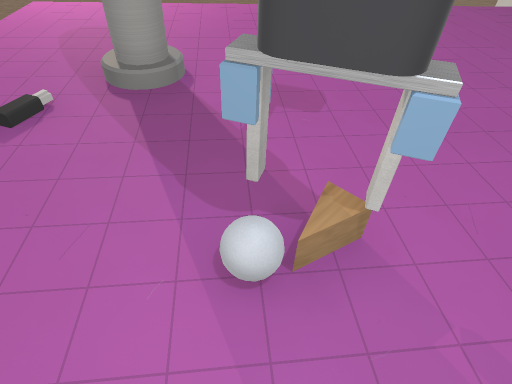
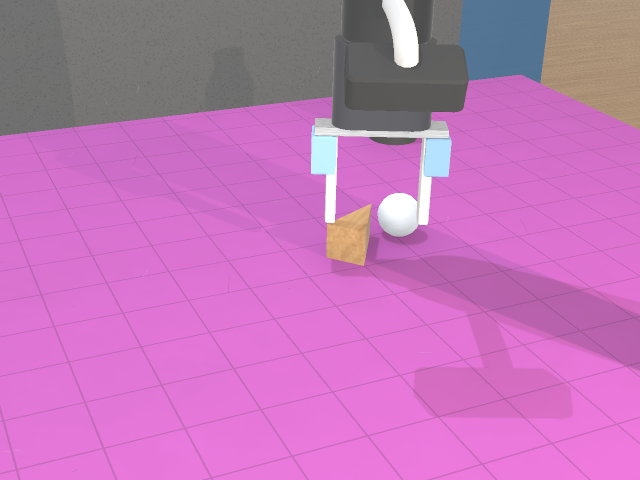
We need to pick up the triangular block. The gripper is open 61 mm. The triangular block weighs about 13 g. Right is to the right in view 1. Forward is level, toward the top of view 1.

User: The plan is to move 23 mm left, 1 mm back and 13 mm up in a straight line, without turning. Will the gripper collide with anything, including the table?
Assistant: No.
